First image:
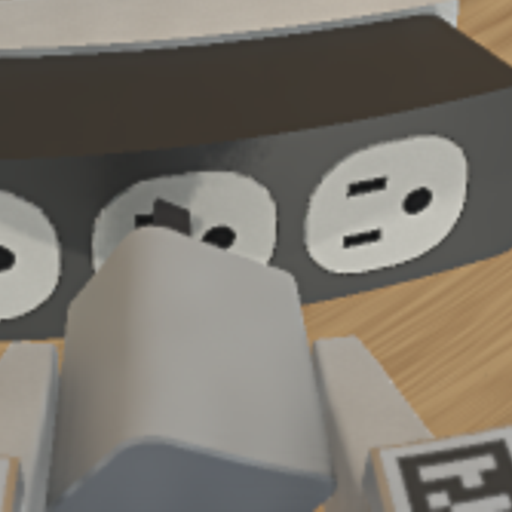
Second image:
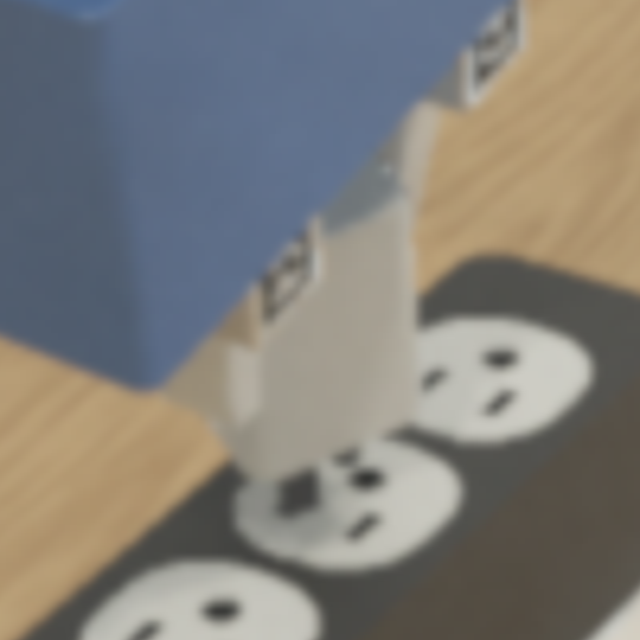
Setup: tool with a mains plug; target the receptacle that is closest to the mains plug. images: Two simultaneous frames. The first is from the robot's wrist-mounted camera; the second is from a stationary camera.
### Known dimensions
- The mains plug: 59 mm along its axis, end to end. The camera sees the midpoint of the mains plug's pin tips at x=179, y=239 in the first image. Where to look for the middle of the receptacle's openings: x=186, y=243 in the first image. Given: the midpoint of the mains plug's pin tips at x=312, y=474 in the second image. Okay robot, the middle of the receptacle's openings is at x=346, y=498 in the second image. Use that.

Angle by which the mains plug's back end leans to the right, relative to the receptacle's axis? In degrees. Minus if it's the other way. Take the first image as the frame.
-12
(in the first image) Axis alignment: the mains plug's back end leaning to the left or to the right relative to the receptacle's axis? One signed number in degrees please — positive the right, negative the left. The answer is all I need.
-12
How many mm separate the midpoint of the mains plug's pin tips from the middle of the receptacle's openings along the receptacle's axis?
4 mm
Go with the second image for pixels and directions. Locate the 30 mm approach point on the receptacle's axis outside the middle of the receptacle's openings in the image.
x=339, y=331
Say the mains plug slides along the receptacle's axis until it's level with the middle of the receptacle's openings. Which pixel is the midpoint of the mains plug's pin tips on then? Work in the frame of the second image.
x=313, y=497
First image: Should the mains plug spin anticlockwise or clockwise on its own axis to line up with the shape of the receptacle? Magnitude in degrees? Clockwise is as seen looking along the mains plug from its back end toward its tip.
29° anticlockwise
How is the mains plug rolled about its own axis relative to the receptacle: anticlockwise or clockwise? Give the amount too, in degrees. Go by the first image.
29° clockwise
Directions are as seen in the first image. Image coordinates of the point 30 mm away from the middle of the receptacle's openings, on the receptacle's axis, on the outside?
x=230, y=346
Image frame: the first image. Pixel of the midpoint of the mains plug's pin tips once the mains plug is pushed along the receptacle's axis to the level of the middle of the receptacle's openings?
x=173, y=226
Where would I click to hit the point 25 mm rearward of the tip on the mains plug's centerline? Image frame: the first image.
x=182, y=337
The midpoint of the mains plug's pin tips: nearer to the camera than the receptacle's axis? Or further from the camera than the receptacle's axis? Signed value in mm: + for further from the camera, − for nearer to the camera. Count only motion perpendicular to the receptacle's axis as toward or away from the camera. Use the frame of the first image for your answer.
-5
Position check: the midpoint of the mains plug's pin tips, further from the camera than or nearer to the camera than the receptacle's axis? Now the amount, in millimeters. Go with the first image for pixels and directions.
5 mm nearer
